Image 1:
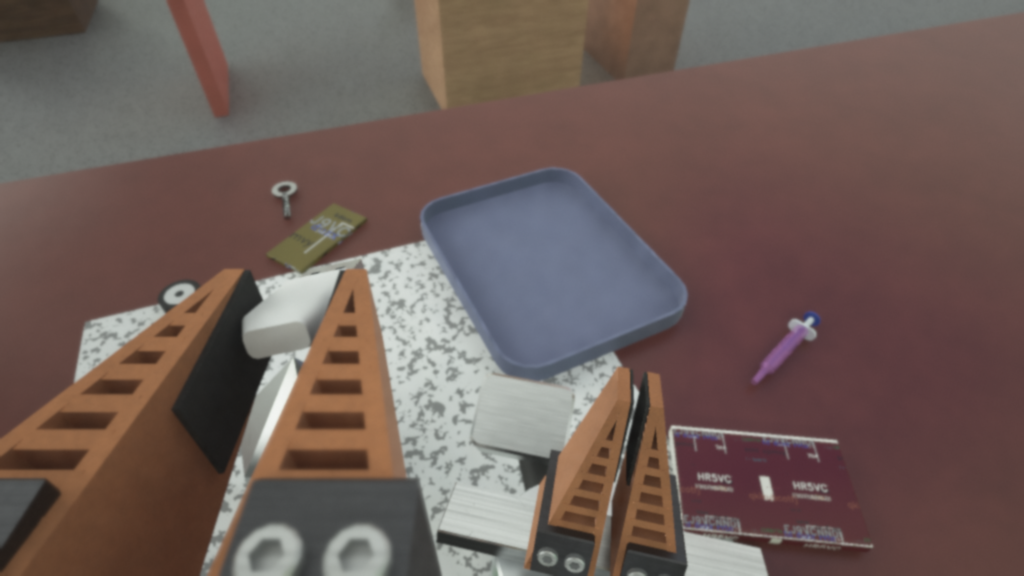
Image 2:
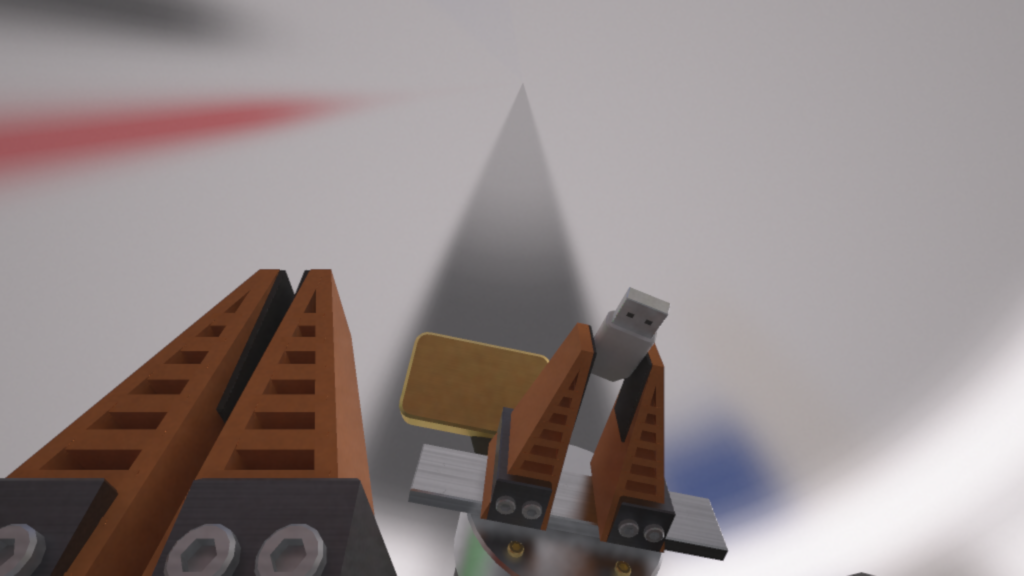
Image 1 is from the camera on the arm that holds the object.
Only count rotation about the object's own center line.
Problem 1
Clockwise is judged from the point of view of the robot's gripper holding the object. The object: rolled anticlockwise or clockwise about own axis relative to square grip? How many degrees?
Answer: anticlockwise, 11.4°

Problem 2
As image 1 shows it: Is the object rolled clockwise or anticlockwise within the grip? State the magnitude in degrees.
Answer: anticlockwise, 11.4°

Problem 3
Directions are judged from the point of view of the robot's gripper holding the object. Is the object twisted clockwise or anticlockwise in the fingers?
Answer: anticlockwise

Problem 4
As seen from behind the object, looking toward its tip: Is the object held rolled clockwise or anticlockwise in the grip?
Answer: anticlockwise
